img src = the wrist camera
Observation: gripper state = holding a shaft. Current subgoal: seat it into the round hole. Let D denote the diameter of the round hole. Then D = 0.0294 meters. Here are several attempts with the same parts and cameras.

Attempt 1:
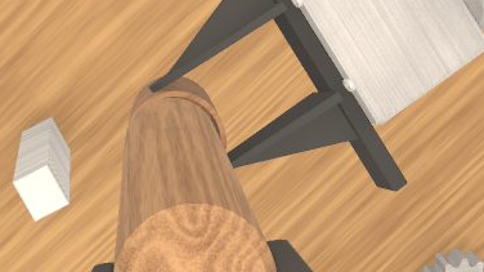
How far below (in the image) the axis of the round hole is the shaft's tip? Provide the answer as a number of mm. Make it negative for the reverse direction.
-1.0
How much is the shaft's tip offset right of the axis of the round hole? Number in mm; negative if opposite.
-1.7
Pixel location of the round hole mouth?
(175, 142)
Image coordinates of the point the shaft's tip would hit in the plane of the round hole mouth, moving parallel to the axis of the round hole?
(170, 138)
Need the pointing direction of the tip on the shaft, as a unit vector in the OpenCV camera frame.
[-0.02, -0.01, 1.00]

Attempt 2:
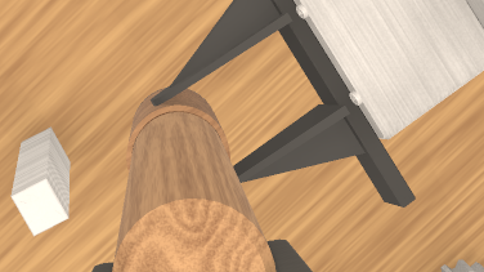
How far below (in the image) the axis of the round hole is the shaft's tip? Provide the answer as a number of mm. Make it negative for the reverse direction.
0.0
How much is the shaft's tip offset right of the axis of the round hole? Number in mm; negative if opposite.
0.0
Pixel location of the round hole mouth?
(178, 157)
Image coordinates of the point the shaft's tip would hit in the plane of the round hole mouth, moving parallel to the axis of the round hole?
(178, 157)
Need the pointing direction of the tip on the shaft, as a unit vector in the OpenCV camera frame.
[0.00, 0.04, 1.00]

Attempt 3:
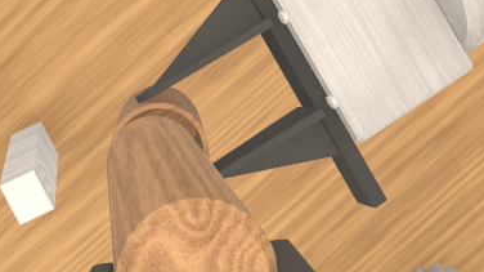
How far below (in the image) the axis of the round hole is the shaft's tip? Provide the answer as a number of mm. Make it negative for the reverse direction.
0.5
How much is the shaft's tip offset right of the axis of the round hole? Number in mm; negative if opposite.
-2.1
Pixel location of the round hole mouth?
(159, 153)
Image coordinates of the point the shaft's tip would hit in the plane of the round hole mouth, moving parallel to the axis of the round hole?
(153, 154)
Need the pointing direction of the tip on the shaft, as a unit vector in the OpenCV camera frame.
[-0.08, 0.05, 1.00]

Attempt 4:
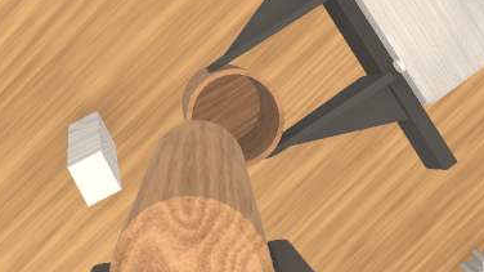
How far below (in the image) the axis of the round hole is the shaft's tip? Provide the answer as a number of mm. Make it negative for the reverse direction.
13.3
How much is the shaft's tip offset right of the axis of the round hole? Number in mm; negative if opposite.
-13.3
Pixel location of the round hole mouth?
(235, 118)
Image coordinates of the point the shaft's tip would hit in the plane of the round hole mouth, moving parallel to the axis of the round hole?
(196, 158)
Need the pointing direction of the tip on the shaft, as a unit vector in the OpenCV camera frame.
[0.06, 0.06, 1.00]

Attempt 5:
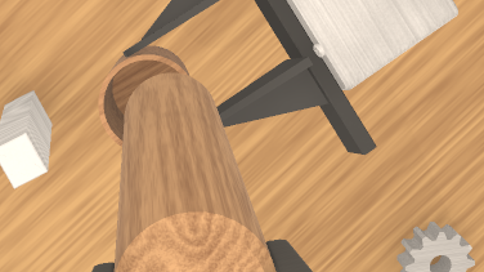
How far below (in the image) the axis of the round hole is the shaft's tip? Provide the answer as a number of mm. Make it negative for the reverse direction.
2.2
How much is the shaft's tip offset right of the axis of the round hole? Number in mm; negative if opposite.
7.4
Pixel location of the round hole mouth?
(147, 104)
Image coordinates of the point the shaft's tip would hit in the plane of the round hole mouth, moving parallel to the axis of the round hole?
(170, 110)
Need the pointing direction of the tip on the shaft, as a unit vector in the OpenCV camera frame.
[-0.02, -0.10, 0.99]

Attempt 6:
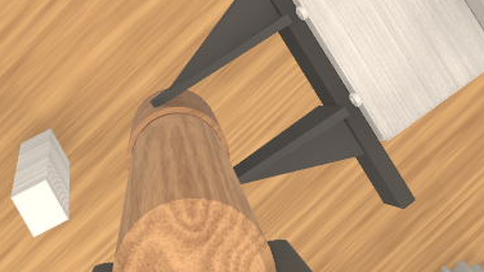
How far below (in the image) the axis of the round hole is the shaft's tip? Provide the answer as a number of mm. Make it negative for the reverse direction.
0.0
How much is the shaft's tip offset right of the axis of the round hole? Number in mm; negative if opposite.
0.0
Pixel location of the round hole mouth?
(178, 159)
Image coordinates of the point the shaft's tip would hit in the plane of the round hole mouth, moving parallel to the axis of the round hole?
(178, 159)
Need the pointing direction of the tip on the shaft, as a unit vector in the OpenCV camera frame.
[0.00, 0.04, 1.00]

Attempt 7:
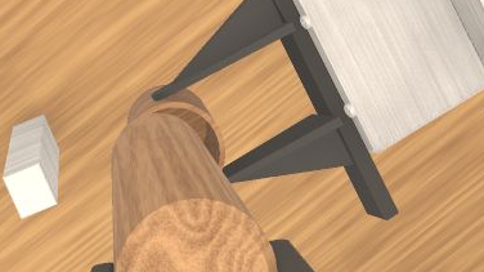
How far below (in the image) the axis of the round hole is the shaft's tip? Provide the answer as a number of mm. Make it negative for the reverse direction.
0.5
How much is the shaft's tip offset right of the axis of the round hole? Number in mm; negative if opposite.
-5.7
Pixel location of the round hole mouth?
(174, 153)
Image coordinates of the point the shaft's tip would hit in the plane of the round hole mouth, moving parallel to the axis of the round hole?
(157, 154)
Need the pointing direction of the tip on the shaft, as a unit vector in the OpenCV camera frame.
[-0.07, 0.04, 1.00]
